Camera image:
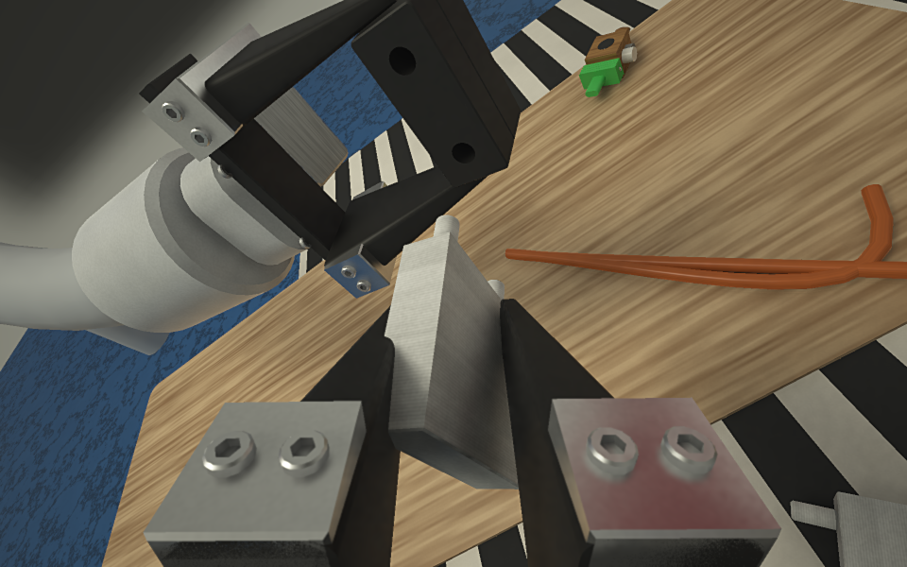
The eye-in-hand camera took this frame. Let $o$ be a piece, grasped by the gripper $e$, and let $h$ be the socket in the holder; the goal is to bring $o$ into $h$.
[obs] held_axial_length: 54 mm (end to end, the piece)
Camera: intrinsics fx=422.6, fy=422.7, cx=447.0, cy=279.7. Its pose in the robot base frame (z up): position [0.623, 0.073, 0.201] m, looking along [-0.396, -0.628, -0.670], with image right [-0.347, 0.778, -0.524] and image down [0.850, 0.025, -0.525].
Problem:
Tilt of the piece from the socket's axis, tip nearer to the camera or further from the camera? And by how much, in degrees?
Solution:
0°

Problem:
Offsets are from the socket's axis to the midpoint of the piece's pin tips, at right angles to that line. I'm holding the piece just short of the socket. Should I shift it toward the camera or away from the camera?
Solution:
I should shift it toward the camera.

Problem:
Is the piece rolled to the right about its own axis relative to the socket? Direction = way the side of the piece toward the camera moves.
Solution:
Yes

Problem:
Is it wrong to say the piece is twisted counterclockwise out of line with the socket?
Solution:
Yes

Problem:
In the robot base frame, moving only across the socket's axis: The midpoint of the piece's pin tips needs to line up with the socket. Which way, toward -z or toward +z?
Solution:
+z

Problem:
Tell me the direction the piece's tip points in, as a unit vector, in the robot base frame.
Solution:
[-0.95, -0.31, -0.02]

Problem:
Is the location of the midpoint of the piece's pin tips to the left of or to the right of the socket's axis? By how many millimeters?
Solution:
Right, 22.0 mm

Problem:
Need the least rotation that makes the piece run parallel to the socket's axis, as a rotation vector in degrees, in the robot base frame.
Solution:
[2, -5, -5]

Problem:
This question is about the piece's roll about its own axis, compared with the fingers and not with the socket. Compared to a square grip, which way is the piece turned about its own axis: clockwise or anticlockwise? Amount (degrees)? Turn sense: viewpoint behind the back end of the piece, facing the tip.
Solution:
Anticlockwise, 28°

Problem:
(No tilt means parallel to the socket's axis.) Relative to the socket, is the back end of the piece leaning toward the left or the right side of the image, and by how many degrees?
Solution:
Toward the right side, 7 degrees

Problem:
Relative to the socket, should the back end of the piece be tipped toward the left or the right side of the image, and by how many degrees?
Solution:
Toward the left side, 7 degrees

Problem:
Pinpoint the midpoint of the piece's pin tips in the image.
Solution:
(473, 255)

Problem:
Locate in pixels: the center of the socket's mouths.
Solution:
(435, 110)

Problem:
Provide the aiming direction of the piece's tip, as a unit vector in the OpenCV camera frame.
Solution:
[0.10, -0.81, 0.58]

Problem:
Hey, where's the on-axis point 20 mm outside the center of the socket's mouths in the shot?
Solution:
(414, 156)

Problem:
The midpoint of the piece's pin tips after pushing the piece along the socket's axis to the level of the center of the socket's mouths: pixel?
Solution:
(488, 197)
